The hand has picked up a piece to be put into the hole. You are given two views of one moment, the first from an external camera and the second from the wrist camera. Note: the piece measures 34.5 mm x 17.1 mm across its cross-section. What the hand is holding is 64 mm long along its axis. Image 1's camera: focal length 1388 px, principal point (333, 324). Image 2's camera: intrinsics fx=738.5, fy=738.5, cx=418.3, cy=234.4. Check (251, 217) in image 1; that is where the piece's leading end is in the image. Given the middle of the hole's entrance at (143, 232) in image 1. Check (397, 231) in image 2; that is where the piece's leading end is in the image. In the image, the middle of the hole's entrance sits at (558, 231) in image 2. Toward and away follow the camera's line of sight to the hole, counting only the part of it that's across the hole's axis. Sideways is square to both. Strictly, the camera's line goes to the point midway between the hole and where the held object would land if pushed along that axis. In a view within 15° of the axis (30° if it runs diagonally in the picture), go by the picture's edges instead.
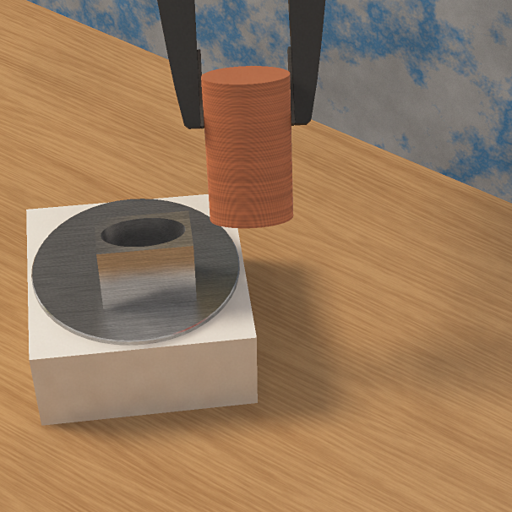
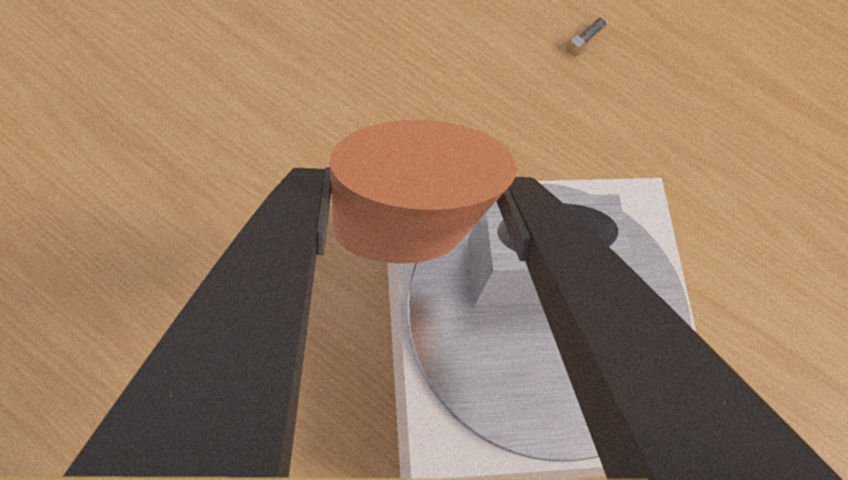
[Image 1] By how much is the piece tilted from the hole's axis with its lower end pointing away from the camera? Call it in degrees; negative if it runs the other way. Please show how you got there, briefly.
Lower end at (251, 217)
50 mm back along its center line: (247, 107)
If it were straight, that would be at (250, 121)
The difference has a component of 16.3 px farther from the camera
At about 1.58 px/mm, that's 16.3 / 1.58 = 10.3 mm
Its rear end leans asin(10.3 / 50) = 12° that way, so its lower end points closer to the camera
Final answer: -12
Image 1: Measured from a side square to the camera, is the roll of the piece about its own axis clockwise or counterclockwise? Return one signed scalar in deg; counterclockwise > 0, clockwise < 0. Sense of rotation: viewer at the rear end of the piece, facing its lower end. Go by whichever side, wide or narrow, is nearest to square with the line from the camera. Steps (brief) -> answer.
Across its lower end, its midline runs from (210, 219) to (292, 215)
Square to the camera, that would run from (210, 219) to (292, 216)
So it's rolled about 1° counterclockwise
Final answer: +1
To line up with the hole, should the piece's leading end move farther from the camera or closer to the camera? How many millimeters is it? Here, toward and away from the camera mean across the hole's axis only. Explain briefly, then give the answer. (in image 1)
Image 1: lower end at (251, 217), hole at (143, 232)
Image 2: lower end at (397, 231), hole at (558, 231)
Let g be the gap along the axis, d the offset away from image 1's camera, and s the offset to the right in image 1
s ≈ 44.8 mm
In image 1 it looks 2.2 mm out along the axis: 0.74 g + 0.67 d - 0.04 s = 2.2
In image 2 it looks -23.4 mm out along the axis: 0.47 g - 0.72 d - 0.51 s = -23.4
Solving: g = 3.0 mm, d = 2.7 mm
Final answer: closer, 2.7 mm
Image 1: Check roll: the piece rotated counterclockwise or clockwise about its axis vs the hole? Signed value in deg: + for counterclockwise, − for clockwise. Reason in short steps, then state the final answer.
Across its lower end, its midline runs from (210, 219) to (292, 215)
Matched to the hole, that would run from (211, 221) to (292, 214)
So it's rolled about 4° clockwise
Final answer: -4
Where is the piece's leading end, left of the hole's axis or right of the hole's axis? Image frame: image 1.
right
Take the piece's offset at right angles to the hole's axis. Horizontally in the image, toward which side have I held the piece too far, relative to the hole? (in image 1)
The right.
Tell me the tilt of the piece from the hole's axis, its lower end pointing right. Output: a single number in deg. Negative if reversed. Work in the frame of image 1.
+1
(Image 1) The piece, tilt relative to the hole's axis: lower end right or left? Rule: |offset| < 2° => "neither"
neither
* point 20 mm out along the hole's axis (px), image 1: (139, 195)
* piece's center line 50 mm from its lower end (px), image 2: (416, 183)
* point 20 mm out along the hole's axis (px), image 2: (579, 199)
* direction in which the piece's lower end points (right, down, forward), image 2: [-0.10, 0.19, 0.98]
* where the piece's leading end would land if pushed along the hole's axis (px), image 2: (397, 236)
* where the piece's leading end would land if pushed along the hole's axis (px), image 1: (251, 222)
